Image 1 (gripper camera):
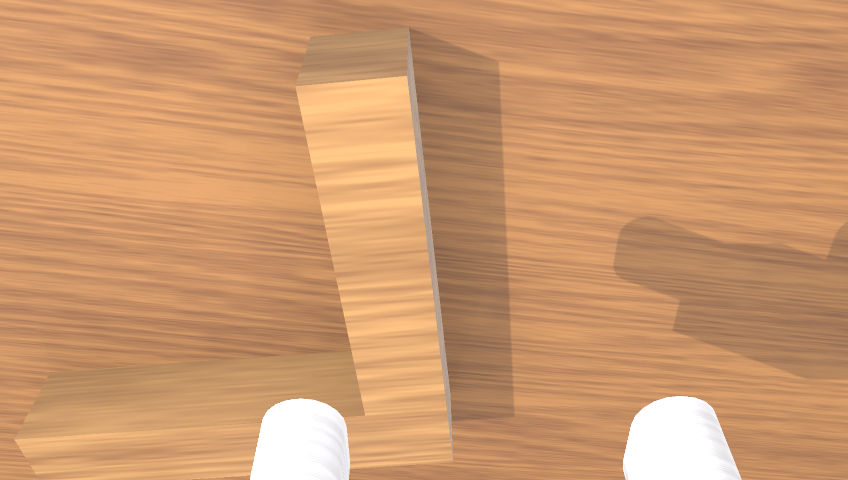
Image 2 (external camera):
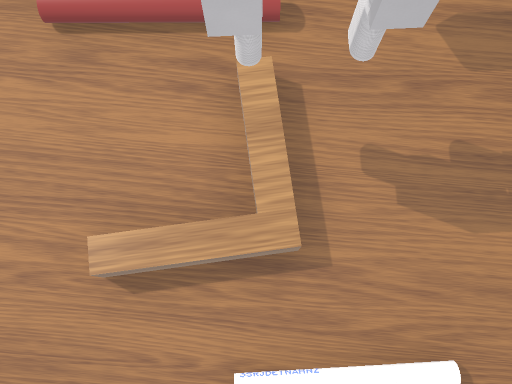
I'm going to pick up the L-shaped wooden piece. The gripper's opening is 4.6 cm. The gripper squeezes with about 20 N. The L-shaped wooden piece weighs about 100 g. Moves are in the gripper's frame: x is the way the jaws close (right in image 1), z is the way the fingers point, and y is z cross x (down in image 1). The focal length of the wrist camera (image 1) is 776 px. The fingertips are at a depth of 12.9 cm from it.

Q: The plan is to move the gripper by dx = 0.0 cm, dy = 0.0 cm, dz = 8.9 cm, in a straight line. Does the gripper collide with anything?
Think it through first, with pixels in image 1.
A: Path of the gripper's tip: [487, 442] to [463, 166]
Height above the table: 10.1 cm to 1.2 cm
After 7.4 cm, a finger hits the L-shaped wooden piece at [349, 162].
Answer: Yes

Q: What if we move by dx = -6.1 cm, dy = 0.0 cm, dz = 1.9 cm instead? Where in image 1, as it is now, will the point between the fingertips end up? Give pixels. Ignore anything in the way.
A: [149, 362]

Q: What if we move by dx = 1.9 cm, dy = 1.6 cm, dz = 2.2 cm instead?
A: [571, 403]

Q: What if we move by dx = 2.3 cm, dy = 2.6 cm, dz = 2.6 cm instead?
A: [581, 424]

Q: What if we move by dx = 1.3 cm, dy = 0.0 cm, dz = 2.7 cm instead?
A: [545, 330]

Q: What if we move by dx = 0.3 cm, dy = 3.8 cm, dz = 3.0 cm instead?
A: [484, 447]
